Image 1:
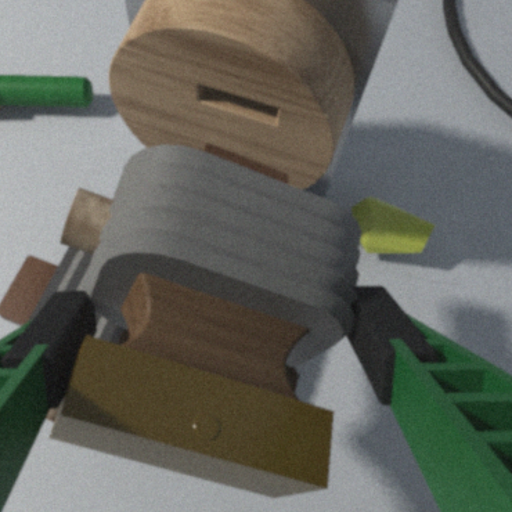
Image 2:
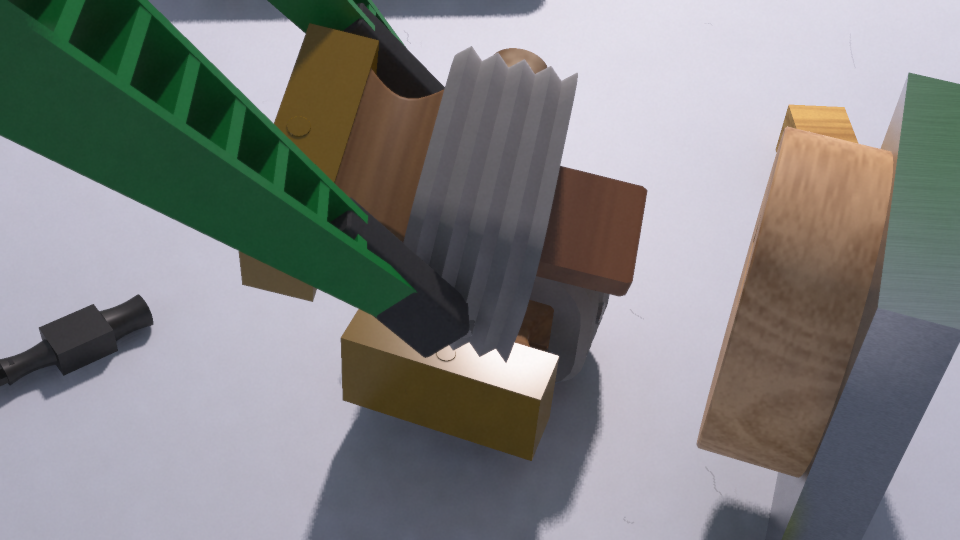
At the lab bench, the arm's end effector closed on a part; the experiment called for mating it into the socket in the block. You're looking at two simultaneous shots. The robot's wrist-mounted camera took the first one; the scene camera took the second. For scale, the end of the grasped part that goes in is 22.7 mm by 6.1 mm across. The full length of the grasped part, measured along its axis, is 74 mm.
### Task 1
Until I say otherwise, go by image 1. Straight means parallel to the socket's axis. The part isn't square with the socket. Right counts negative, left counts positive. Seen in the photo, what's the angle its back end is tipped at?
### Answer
-8°
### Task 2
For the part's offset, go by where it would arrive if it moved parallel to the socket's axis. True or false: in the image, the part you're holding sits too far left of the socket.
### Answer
False
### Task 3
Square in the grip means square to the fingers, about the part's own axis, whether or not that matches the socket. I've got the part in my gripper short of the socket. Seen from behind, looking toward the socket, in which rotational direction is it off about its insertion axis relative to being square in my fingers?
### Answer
Clockwise
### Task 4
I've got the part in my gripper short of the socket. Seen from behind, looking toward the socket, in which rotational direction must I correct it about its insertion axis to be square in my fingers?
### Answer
Counter-clockwise
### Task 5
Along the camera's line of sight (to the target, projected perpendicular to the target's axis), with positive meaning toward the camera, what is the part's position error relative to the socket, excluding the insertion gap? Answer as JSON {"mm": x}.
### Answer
{"mm": 8.1}
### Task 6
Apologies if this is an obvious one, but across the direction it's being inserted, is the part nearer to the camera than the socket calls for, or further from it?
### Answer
nearer
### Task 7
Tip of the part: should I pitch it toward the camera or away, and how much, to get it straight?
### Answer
Toward, 9°
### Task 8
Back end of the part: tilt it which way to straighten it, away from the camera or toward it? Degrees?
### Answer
Away from the camera, 9°
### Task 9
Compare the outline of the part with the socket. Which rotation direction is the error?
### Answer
Clockwise
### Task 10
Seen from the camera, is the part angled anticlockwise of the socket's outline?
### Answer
No
